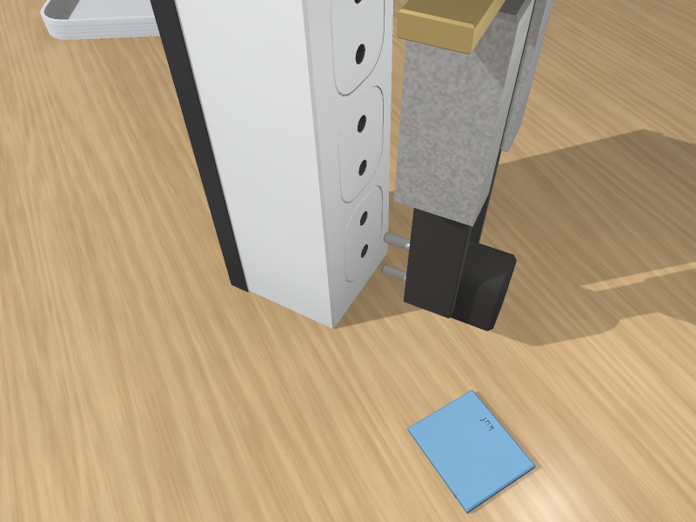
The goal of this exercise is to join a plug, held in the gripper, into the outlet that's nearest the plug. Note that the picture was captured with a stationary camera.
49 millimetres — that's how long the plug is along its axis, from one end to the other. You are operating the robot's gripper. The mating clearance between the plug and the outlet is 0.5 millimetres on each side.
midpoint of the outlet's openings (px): x=364, y=235
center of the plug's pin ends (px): x=384, y=253
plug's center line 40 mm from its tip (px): x=481, y=287
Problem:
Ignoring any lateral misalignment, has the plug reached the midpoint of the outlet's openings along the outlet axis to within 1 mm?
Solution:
no
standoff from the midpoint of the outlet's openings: 12 mm
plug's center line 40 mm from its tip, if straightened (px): x=479, y=290
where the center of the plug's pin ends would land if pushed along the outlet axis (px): x=358, y=243
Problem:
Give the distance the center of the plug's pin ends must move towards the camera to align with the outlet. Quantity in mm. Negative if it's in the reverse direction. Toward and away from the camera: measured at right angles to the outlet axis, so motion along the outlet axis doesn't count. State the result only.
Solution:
-3
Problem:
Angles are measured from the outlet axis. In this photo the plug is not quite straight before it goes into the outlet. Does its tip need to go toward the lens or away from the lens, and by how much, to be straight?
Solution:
Away from the lens, 4°
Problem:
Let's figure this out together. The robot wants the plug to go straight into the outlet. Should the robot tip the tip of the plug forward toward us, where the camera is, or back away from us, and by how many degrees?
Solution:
Back away from us, 4 degrees.
